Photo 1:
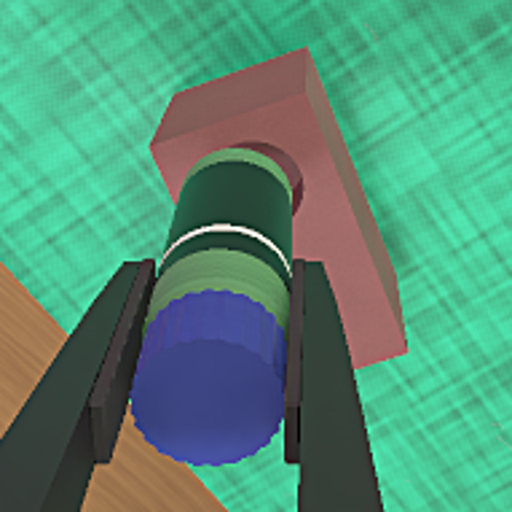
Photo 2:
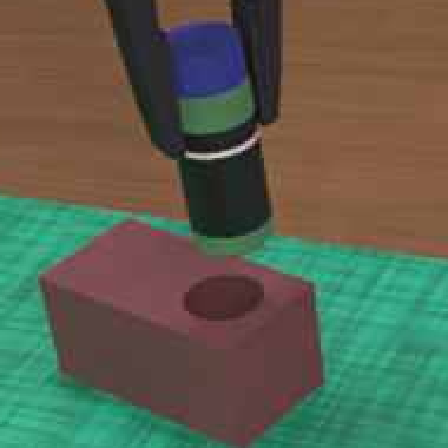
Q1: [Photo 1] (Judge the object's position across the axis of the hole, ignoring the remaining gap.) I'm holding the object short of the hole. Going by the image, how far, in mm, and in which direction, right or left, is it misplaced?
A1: 3.6 mm, left
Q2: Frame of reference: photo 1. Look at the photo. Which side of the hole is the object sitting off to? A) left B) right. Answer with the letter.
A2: A
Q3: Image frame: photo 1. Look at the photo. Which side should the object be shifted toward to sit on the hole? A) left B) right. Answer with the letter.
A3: B
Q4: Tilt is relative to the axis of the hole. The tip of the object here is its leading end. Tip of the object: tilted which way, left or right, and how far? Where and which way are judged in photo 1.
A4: 1.8° to the left
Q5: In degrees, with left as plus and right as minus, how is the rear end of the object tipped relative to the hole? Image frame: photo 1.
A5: -1.8°
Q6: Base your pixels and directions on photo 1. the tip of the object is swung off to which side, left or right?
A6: left
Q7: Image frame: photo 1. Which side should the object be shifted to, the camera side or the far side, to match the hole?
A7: The far side, 10.7 mm.
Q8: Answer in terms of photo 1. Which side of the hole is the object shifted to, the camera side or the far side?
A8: The camera side, 10.7 mm.
